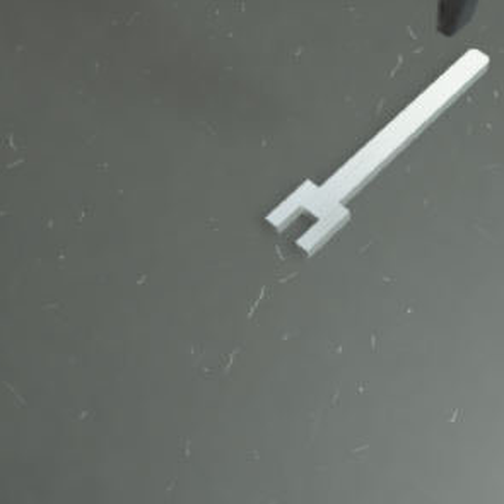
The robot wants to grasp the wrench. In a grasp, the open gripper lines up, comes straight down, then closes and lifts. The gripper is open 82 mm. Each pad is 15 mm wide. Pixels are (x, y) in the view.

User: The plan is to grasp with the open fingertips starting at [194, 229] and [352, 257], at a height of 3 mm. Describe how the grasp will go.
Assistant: A finger catches its edge, and pushes it aside.
